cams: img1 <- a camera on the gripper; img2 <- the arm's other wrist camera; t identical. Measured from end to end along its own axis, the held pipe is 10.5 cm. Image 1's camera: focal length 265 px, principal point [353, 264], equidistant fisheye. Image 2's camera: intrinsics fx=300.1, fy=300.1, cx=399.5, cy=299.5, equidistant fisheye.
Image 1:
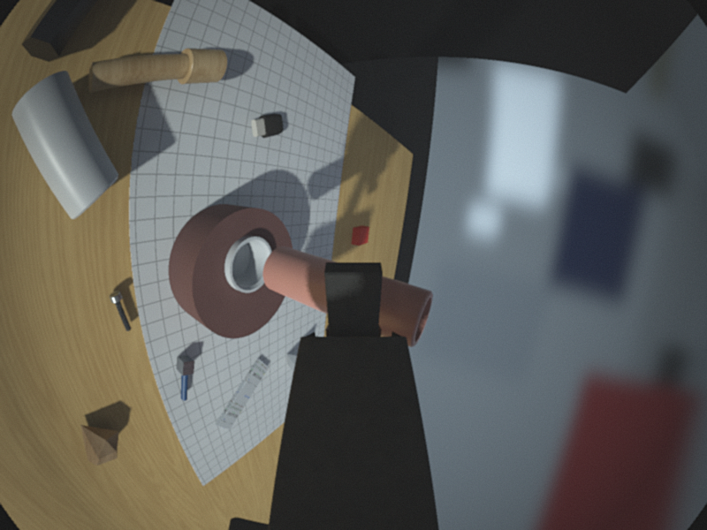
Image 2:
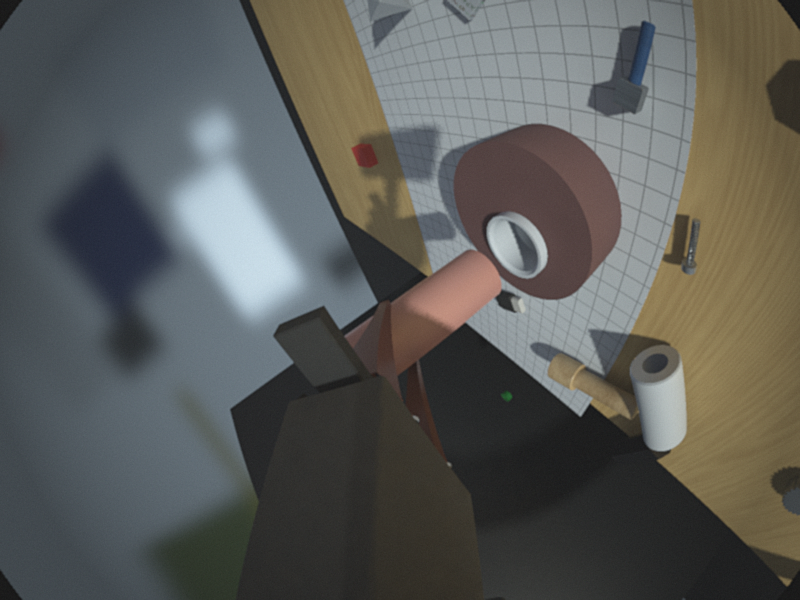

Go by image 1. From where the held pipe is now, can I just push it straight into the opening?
Not yet. Swing the held pipe's tail end 2° up in the image, pivoting on its tip. Shift the held pipe 4.2 mm down in the image. Then slide it straight in.
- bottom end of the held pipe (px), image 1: [279, 268]
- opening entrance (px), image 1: [252, 265]
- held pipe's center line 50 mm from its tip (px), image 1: [338, 290]
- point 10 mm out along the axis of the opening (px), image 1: [261, 268]
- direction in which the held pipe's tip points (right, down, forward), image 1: [-0.86, -0.26, 0.44]
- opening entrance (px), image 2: [512, 248]
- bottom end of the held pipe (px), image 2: [480, 273]
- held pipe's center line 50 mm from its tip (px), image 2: [415, 322]
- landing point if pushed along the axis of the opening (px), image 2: [509, 250]
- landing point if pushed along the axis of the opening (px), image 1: [255, 260]
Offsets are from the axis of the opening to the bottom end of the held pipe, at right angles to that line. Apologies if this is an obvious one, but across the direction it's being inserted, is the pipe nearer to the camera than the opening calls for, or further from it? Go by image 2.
further
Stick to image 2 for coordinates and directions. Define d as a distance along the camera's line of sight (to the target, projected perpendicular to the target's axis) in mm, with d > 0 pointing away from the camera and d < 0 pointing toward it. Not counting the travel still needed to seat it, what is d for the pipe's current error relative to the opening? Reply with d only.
4.4
